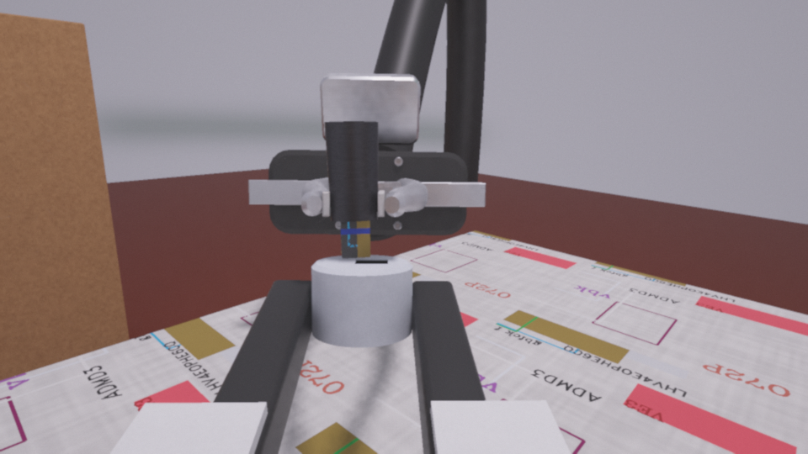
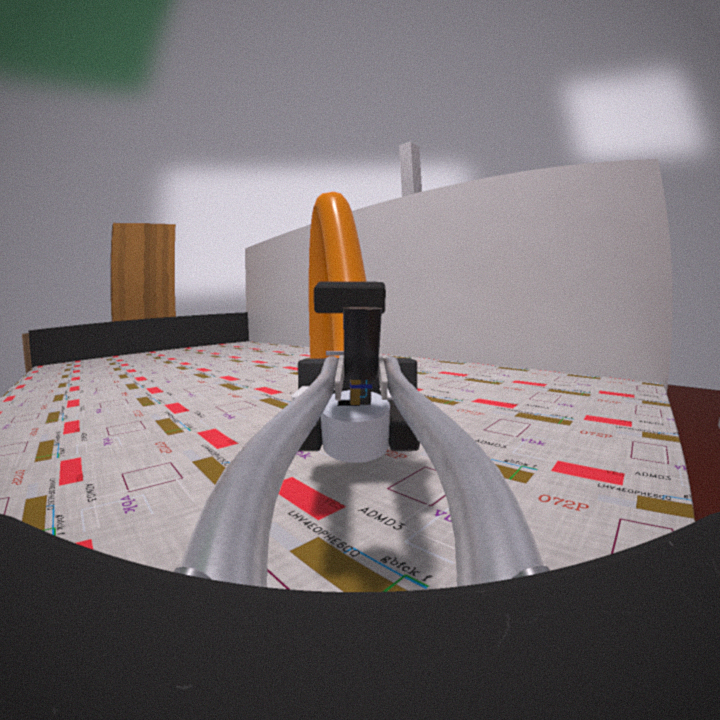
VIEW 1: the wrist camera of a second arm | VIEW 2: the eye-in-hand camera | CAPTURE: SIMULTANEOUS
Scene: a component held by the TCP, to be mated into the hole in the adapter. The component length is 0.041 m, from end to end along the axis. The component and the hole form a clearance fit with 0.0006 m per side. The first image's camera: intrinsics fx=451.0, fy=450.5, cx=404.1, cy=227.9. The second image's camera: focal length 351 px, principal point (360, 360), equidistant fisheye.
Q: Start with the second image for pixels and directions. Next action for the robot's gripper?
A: Tilt the component's tail end 4° toward the viewer, pivoting on its tip. Roll it 7° clockwise, as seen from its tail end. Shift the component 5 mm to the left and 3 mm away from the viewer. Then guide it straight in.
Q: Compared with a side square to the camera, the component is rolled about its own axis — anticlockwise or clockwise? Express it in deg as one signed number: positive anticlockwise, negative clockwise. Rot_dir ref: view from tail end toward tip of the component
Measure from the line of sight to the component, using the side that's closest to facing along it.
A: 7
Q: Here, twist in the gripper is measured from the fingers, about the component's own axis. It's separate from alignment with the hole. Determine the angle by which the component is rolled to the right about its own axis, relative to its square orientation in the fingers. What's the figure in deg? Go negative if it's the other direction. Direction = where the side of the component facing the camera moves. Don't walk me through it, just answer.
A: 7
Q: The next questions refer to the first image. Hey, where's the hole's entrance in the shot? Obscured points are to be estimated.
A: (371, 262)
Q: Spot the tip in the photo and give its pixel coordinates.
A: (355, 256)
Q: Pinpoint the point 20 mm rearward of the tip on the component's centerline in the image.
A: (353, 193)
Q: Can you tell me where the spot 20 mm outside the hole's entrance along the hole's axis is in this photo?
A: (372, 197)
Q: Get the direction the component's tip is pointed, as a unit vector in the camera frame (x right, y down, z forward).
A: [0.01, 0.99, 0.17]
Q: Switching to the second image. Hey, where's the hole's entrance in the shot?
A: (348, 402)
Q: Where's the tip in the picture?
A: (360, 402)
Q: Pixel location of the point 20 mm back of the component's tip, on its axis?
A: (361, 358)
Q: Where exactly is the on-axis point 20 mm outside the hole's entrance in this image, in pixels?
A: (348, 360)
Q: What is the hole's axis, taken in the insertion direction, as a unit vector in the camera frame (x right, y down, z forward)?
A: [0.00, 0.95, 0.32]
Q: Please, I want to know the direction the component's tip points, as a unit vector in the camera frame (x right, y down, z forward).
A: [-0.02, 0.97, 0.25]
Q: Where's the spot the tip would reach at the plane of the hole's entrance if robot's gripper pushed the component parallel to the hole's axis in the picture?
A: (360, 405)
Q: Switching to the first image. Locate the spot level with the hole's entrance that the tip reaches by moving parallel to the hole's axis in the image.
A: (355, 260)
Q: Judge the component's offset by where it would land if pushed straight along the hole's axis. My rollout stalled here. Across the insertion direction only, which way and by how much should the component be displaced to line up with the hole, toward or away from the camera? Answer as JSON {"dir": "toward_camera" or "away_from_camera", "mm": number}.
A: {"dir": "toward_camera", "mm": 3}
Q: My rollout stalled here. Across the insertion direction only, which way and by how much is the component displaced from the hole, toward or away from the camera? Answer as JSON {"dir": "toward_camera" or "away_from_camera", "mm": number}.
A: {"dir": "away_from_camera", "mm": 3}
